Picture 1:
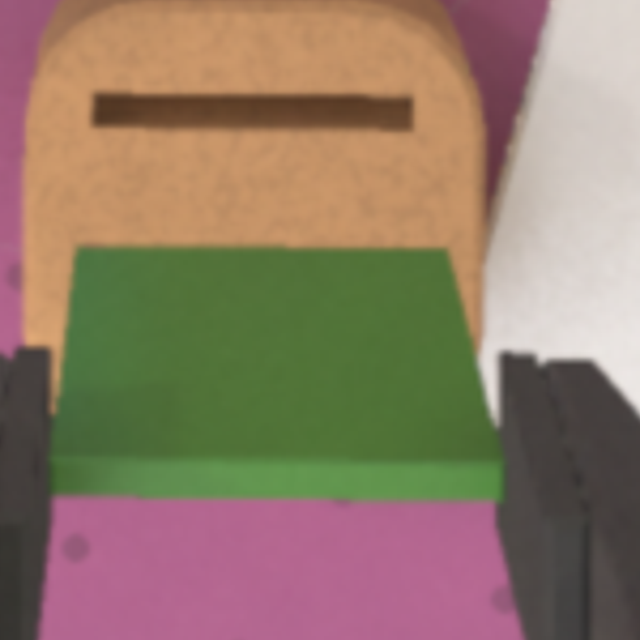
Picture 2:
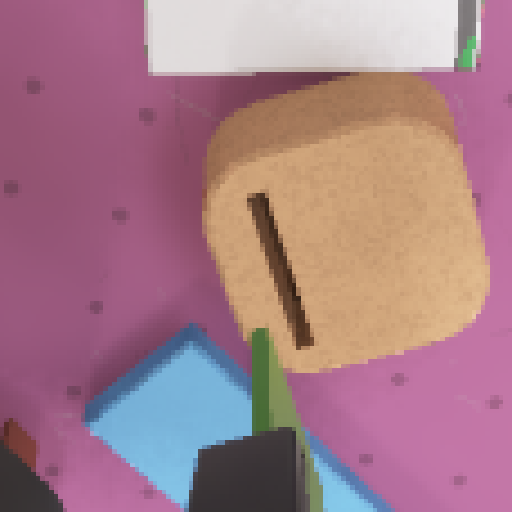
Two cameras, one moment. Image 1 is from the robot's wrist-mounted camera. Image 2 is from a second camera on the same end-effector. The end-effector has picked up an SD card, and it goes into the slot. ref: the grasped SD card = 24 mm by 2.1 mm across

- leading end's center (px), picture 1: (261, 261)
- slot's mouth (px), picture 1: (252, 111)
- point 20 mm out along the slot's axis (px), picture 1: (259, 200)
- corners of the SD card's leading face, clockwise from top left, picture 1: (75, 243), (448, 246), (448, 279), (74, 276)
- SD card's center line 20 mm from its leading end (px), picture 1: (270, 388)
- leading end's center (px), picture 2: (287, 410)
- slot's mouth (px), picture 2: (281, 273)
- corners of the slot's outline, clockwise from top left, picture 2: (245, 196), (265, 191), (315, 345), (296, 350)
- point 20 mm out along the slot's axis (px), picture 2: (285, 354)
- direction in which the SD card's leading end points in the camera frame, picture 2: [0.01, -0.61, 0.80]
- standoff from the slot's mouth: 0.0319 m
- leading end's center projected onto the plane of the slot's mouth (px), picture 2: (281, 274)
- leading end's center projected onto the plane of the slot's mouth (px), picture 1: (250, 110)
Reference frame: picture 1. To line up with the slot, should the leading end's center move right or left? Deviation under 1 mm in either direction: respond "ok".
ok
